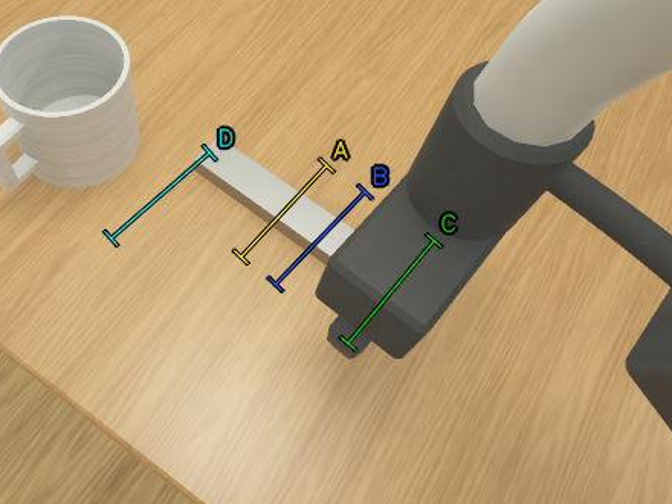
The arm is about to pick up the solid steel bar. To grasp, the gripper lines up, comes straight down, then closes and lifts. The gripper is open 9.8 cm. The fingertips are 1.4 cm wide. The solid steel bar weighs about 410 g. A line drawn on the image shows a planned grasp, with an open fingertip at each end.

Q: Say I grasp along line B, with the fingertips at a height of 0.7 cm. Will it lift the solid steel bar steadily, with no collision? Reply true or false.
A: true
